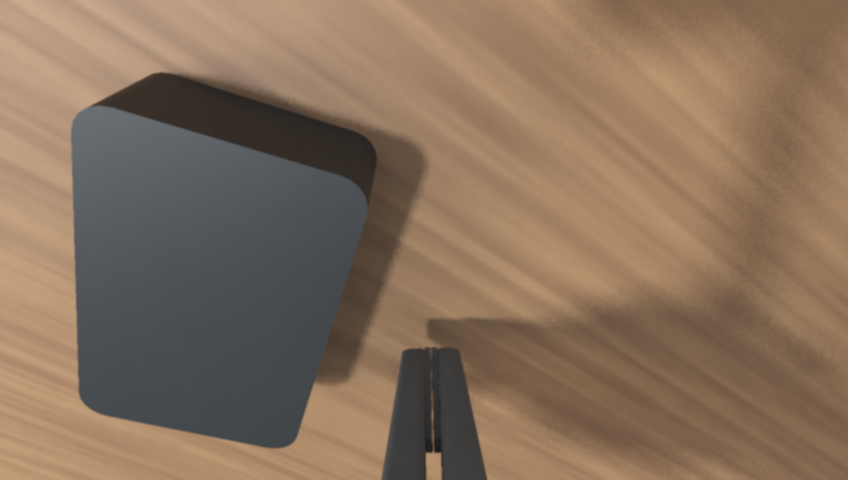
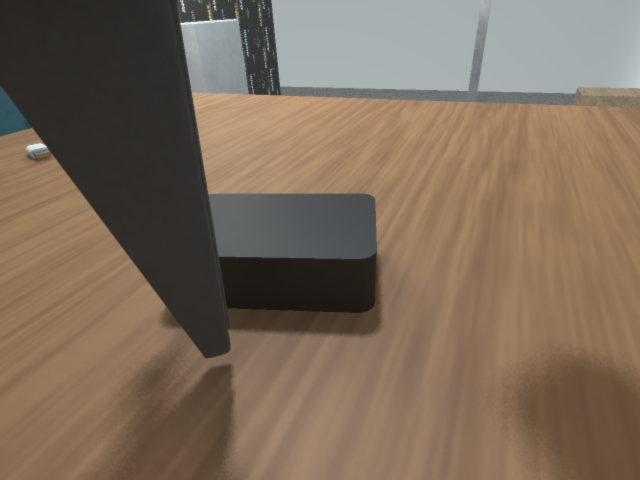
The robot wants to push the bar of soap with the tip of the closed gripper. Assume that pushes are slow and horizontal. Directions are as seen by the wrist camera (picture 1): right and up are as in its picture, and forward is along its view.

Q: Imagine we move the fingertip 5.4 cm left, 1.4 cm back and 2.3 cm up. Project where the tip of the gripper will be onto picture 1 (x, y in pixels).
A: (221, 277)

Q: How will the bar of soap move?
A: It slides along with almost no turn.
